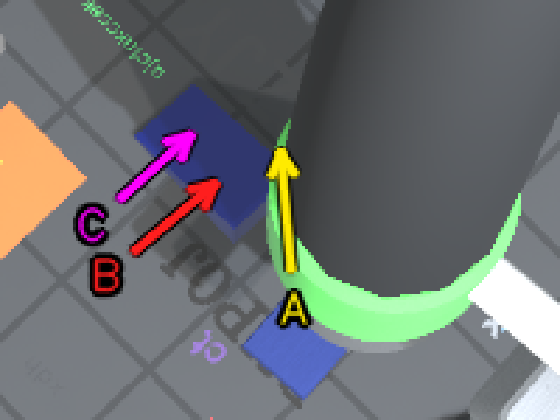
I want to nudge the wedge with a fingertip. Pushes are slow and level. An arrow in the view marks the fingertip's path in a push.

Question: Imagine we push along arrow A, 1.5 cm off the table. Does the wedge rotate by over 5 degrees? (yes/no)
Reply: yes
